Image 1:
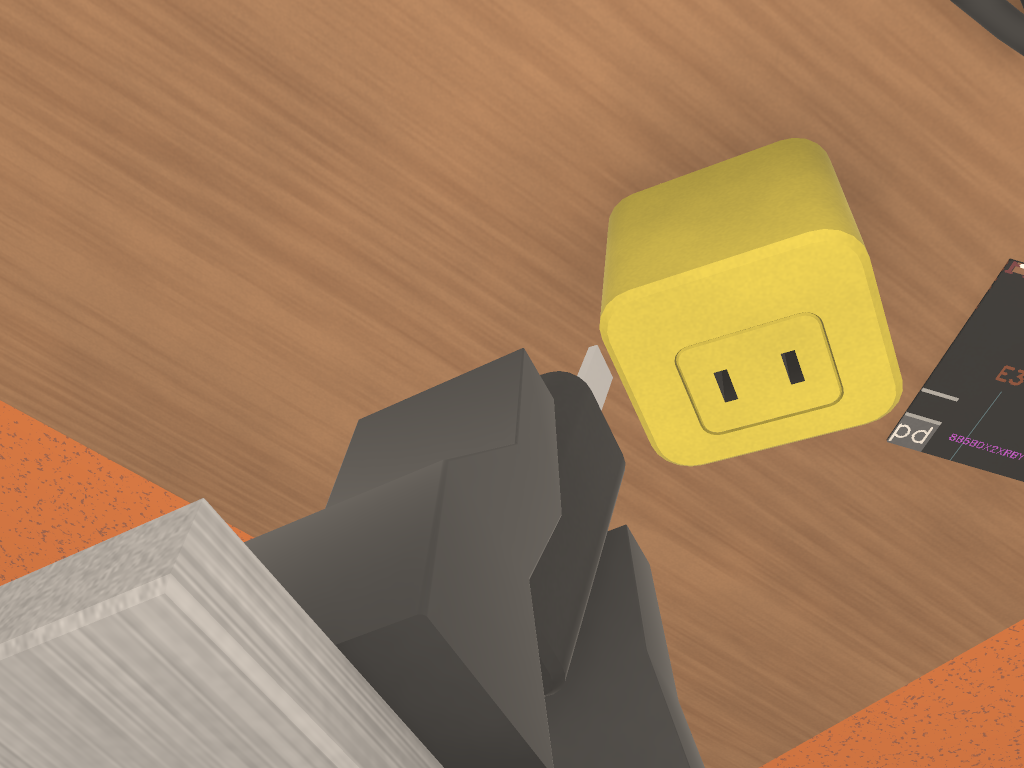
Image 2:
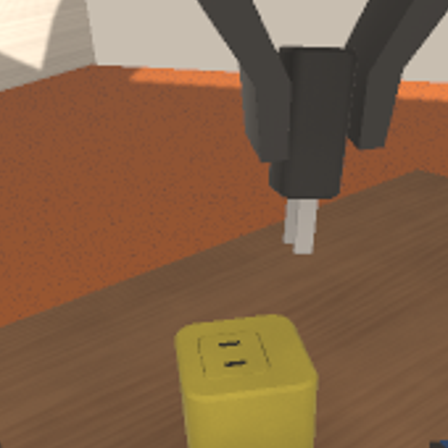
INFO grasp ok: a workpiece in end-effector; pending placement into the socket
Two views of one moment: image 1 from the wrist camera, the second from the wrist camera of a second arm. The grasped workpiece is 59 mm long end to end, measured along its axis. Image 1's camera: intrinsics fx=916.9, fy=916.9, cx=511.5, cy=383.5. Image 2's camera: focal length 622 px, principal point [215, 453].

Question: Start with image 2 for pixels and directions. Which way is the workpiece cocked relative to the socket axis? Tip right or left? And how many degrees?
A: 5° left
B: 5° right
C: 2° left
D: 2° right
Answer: A

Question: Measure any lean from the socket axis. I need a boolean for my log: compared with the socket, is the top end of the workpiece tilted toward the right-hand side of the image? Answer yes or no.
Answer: yes

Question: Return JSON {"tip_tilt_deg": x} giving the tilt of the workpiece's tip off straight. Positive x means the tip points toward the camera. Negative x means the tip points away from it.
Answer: {"tip_tilt_deg": 8}

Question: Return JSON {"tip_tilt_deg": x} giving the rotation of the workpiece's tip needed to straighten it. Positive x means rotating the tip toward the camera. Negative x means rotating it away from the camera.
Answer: {"tip_tilt_deg": -8}

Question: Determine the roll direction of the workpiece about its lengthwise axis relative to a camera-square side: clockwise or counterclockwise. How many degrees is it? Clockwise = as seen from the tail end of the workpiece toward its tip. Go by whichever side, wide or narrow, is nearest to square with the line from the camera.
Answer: Can't tell exactly from this view: somewhere between 12° counterclockwise and 40° counterclockwise. I'd look again from closer, or from another side.

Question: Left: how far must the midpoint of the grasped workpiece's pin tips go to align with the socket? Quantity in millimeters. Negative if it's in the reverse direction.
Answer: 22.6

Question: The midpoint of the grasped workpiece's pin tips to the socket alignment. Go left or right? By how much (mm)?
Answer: left, 22.6 mm

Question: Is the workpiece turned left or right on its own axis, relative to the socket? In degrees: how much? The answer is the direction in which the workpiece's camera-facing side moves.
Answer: right, 2°

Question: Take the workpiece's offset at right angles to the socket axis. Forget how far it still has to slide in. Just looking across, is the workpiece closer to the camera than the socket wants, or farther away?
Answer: farther away

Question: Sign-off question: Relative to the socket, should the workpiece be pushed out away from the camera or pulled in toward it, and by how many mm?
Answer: In toward the camera, 30.6 mm

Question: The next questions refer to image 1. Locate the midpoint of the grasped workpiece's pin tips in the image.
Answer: [566, 371]

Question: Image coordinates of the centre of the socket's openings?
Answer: [759, 376]

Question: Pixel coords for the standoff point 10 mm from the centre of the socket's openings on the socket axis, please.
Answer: [764, 409]

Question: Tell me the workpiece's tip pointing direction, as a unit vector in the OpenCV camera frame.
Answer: [0.27, -0.53, 0.81]

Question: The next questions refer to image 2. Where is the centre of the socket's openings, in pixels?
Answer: [232, 353]

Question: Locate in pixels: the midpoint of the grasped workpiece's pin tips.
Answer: [297, 248]

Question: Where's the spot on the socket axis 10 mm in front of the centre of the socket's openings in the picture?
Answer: [231, 327]

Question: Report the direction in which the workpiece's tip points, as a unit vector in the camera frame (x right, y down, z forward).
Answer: [-0.03, 0.83, 0.56]

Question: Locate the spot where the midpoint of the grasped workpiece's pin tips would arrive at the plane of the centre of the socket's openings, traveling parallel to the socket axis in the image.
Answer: [295, 308]

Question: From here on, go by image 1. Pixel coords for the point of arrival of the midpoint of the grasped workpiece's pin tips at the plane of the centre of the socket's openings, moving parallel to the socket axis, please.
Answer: [575, 297]

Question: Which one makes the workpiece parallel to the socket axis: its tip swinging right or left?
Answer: left

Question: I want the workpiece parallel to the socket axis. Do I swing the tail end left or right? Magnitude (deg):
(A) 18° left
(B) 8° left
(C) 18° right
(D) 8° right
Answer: D
